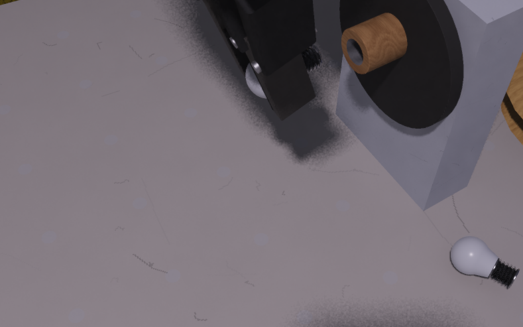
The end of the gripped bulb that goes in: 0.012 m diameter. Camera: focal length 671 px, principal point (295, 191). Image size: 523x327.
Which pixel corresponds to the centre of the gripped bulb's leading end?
(315, 55)
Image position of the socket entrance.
(354, 52)
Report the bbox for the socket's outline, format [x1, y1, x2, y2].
[346, 38, 363, 65]
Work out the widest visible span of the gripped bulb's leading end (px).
26
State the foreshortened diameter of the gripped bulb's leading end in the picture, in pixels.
11
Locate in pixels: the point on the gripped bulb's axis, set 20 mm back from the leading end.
(277, 71)
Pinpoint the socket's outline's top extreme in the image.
(349, 38)
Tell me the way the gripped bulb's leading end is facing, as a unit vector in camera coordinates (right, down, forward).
[0.84, -0.43, 0.34]
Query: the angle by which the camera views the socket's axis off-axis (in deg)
60
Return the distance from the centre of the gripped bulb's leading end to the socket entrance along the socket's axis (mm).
18.3
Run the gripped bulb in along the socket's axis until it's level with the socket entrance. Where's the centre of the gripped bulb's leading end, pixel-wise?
(348, 41)
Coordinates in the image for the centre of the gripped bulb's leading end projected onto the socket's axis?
(322, 66)
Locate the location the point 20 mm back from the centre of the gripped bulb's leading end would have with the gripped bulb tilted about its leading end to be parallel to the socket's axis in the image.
(277, 71)
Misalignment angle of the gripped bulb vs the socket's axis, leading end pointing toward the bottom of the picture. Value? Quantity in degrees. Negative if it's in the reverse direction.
0
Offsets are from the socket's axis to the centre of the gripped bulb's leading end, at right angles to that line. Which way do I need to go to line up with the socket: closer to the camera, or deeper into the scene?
Closer to the camera.
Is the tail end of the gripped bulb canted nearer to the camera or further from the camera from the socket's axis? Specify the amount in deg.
0°
